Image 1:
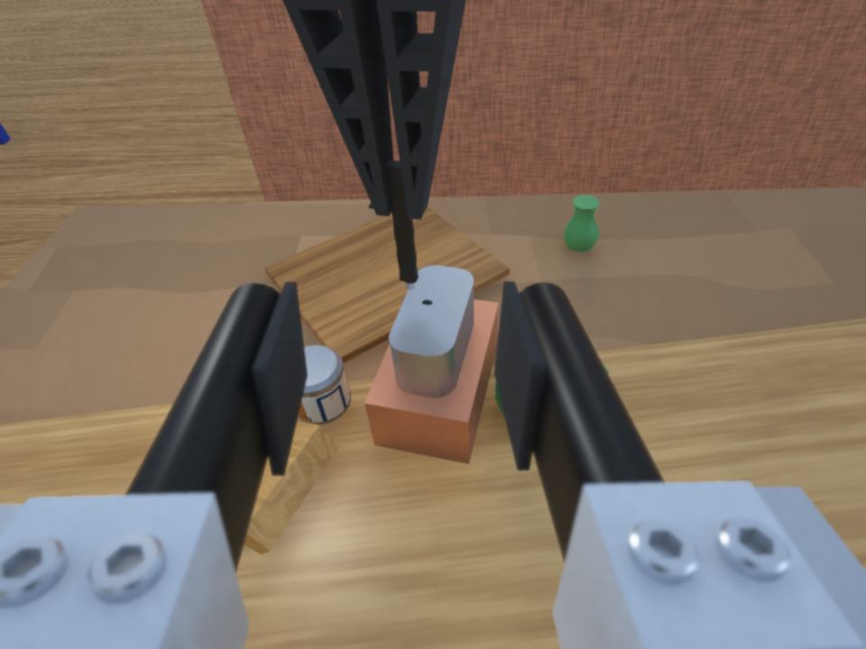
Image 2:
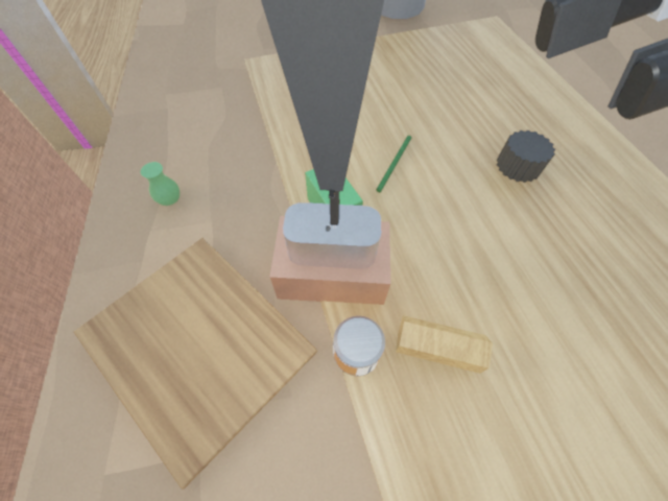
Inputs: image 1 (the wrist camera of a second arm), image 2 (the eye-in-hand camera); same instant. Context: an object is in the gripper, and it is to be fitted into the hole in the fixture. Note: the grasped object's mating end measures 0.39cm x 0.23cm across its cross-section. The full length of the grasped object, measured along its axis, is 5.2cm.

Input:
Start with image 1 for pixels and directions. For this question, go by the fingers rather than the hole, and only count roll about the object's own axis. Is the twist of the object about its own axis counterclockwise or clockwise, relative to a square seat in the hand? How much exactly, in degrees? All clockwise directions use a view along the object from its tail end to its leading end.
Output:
Can't tell exactly from this view: probably between 21.0° clockwise and 12.0° counterclockwise. A closer look or another angle would help.
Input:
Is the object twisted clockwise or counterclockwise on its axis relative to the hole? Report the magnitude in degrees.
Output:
Hard to tell from this view: somewhere between 25.0° clockwise and 9.0° counterclockwise. I'd look again from closer, or from another side.
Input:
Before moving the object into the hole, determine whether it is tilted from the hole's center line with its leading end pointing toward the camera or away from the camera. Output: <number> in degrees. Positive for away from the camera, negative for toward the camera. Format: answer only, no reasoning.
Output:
-0.5
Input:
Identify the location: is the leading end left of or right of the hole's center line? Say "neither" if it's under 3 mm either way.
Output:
left
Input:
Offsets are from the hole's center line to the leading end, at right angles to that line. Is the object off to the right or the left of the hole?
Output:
It's off to the left.
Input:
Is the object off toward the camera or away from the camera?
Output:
toward the camera
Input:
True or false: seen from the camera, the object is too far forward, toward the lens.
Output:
True
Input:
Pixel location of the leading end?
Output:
[410, 287]
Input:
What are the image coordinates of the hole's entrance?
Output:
[427, 302]
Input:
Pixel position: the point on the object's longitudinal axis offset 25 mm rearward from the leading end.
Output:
[404, 234]
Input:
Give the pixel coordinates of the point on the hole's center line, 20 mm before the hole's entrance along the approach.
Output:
[423, 263]
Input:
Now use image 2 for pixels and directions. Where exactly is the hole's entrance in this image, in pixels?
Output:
[327, 228]
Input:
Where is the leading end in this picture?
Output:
[334, 225]
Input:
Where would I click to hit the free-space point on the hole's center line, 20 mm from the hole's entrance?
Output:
[327, 204]
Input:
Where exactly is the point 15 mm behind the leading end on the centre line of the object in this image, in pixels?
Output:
[334, 206]
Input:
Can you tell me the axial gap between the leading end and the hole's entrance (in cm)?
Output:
1.02
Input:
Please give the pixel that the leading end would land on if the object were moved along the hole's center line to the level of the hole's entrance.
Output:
[334, 236]
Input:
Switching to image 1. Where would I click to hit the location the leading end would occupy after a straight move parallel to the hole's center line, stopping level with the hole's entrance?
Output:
[412, 306]
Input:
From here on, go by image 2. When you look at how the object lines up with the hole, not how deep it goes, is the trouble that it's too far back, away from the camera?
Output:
No
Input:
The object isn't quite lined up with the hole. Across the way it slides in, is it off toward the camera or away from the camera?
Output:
toward
